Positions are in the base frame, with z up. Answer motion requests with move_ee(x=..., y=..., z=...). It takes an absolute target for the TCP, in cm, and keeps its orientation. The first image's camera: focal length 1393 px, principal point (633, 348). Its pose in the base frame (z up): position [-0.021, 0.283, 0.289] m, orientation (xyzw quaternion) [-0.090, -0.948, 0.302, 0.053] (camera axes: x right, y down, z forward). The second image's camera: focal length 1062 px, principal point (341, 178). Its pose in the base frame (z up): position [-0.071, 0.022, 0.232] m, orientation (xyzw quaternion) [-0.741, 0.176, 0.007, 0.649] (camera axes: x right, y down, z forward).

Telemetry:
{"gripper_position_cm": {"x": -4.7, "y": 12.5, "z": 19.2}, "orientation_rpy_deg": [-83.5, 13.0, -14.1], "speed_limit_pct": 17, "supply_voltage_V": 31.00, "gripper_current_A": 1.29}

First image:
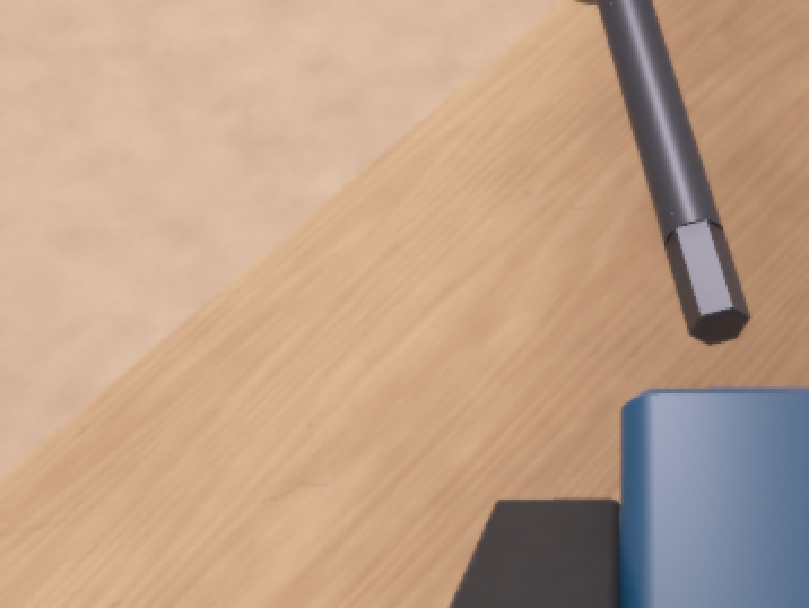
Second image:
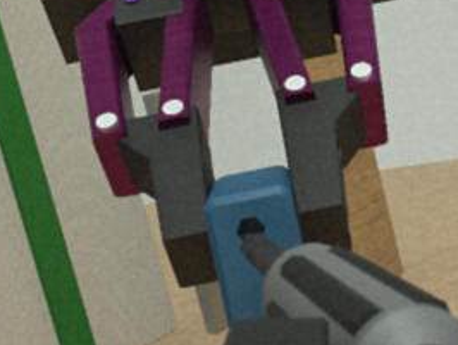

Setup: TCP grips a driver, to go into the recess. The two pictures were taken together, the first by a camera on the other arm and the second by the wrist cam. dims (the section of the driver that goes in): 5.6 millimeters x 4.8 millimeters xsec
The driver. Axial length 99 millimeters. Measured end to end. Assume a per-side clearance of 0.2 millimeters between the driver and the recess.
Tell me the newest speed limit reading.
17%
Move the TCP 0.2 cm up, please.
move_ee(x=-4.7, y=12.5, z=19.4)
